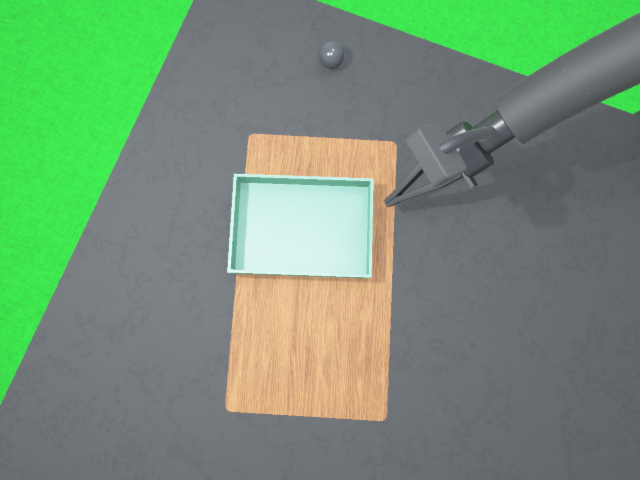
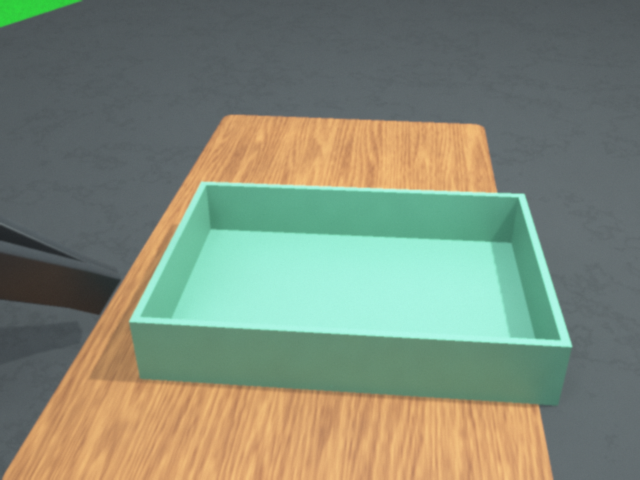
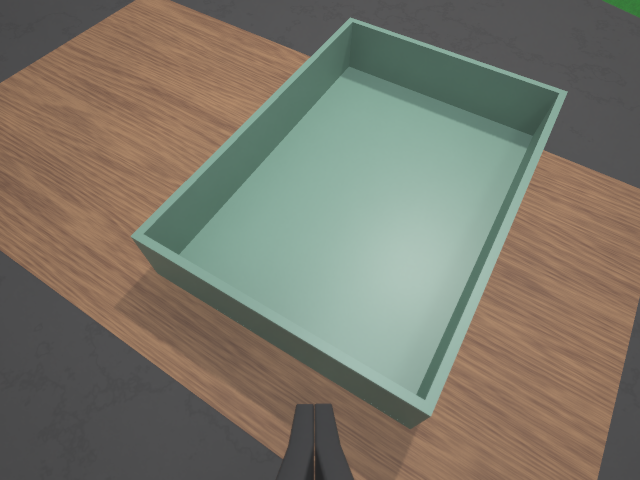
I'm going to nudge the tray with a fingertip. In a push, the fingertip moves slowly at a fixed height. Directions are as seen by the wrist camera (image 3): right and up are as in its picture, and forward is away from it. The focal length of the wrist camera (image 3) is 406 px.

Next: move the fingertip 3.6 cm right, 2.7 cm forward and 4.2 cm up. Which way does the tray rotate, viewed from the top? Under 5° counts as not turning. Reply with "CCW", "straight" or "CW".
CCW

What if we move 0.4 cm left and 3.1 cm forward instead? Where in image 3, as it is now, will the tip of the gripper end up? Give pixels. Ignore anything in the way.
(306, 396)

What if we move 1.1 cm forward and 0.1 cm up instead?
(314, 413)
